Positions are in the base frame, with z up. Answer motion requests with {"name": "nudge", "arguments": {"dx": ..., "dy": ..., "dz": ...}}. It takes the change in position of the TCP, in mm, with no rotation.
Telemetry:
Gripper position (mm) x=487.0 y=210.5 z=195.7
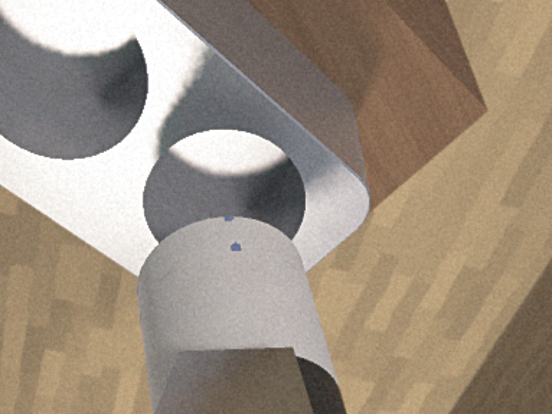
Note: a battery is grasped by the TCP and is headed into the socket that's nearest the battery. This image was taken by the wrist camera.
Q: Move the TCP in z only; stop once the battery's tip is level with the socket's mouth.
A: {"name": "nudge", "arguments": {"dx": 0.0, "dy": 0.0, "dz": -26.7}}
